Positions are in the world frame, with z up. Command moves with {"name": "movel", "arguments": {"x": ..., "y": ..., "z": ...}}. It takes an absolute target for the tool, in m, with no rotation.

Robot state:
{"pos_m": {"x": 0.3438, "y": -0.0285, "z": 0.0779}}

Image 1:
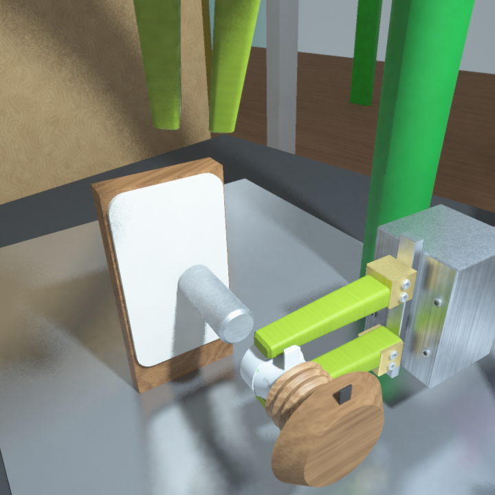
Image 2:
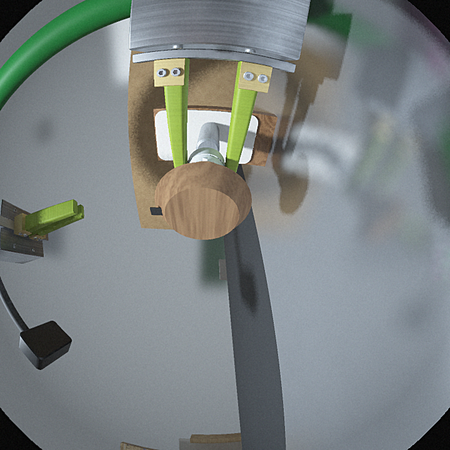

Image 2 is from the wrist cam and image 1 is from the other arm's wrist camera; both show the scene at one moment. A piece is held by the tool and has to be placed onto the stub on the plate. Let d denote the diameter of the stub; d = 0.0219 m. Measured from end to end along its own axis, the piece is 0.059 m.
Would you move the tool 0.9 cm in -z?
{"name": "movel", "arguments": {"x": 0.3438, "y": -0.0285, "z": 0.0689}}
